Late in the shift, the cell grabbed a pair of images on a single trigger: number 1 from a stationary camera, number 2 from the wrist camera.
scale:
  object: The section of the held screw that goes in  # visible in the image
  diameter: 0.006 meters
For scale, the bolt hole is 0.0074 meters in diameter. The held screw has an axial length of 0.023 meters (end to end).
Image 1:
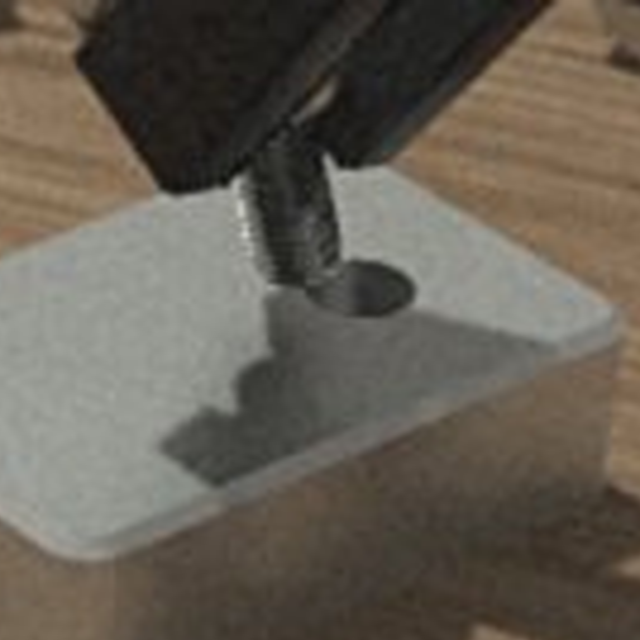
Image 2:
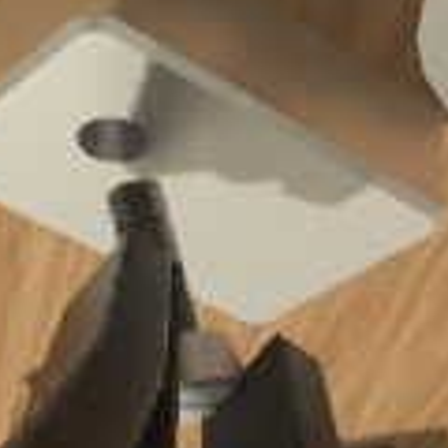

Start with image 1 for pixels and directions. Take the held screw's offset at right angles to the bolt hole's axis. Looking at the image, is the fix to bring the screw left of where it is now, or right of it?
The fix is to bring it right.
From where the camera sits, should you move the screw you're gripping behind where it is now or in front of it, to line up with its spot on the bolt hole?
Behind
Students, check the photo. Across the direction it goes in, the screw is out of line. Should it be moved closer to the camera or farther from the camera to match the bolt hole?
Farther
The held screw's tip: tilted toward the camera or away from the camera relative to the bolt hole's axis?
away
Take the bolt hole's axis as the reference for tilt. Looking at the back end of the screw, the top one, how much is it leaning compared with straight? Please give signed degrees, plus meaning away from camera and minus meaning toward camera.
-17°
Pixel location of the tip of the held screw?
x=298, y=257
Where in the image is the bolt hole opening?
x=360, y=288
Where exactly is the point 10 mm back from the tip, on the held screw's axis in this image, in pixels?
x=276, y=153
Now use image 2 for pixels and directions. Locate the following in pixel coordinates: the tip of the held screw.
x=132, y=190
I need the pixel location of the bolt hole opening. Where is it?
x=113, y=140
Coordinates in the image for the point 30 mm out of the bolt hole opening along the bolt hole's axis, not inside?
x=85, y=412
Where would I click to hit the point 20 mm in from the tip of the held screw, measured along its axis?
x=182, y=376
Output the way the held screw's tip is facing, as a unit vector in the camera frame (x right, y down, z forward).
[-0.25, -0.90, 0.36]
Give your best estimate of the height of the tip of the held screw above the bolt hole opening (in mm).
3 mm
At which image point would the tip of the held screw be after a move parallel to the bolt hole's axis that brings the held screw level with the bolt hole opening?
x=135, y=165
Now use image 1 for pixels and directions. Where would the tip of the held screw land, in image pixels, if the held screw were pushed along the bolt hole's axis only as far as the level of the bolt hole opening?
x=294, y=297
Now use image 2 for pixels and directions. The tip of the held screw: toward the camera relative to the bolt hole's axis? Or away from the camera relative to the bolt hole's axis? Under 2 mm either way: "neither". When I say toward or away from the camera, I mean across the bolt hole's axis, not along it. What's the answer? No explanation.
away
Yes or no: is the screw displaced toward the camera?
No
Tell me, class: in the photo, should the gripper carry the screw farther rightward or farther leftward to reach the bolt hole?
It should carry it farther leftward.
